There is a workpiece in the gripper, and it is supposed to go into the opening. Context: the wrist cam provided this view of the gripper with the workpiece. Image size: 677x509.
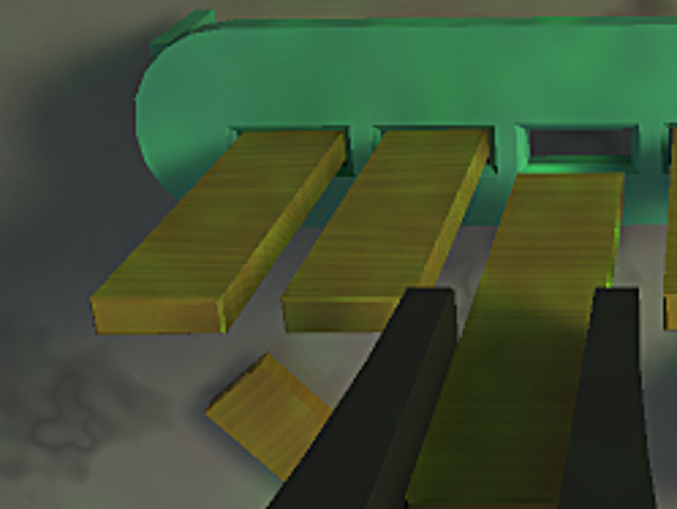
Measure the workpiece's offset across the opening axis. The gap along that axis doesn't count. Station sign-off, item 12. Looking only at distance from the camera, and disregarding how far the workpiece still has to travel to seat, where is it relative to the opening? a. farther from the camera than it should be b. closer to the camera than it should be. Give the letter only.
a
